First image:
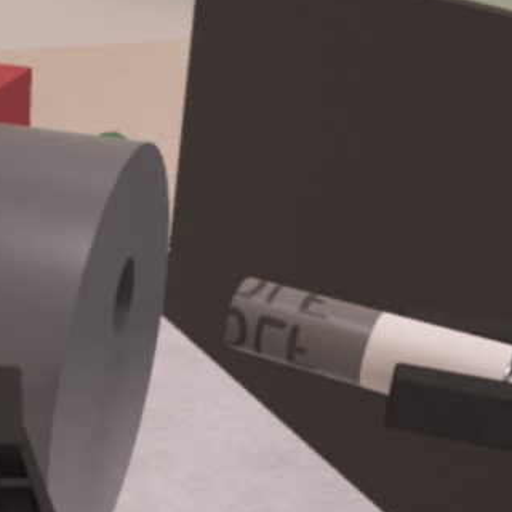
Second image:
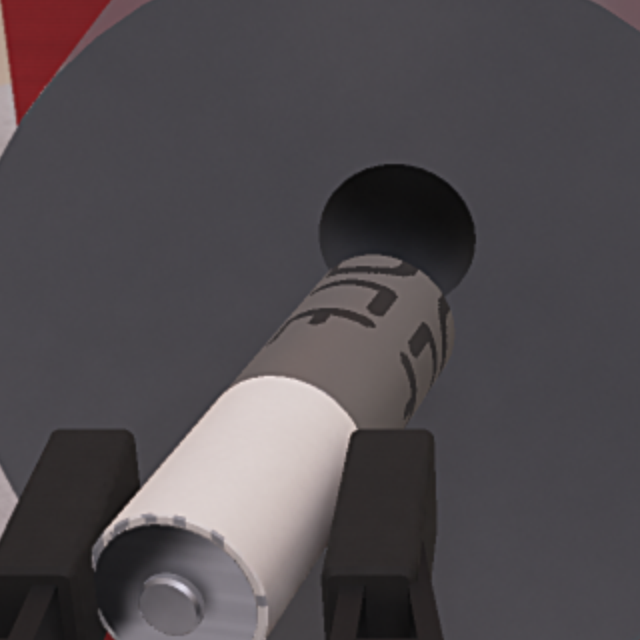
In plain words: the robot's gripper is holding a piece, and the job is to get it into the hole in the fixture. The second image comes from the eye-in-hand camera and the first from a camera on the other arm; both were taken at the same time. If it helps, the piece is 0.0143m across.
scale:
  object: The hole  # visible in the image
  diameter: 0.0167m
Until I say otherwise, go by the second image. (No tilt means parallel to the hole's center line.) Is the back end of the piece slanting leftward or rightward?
It slants leftward.
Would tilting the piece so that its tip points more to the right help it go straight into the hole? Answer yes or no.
no
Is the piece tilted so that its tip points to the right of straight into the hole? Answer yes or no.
yes
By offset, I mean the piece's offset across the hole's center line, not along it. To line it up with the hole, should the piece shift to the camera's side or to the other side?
the other side
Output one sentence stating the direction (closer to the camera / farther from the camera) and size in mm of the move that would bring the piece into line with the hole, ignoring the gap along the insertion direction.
Move it 0.8 mm farther from the camera.
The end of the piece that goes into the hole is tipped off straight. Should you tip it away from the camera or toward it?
away
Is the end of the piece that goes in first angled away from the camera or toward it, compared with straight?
toward
